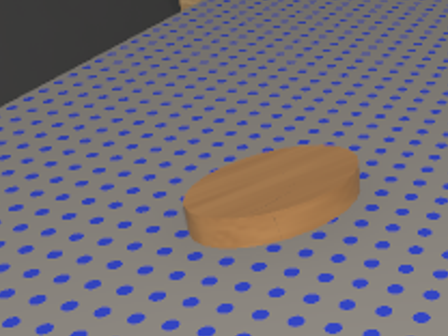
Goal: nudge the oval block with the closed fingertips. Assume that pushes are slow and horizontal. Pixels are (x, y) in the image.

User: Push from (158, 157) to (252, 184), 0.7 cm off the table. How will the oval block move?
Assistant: It slides along with almost no turn.

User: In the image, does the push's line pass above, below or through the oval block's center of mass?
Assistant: Through it

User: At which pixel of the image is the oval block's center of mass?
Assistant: (276, 192)

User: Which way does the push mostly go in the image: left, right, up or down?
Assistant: right
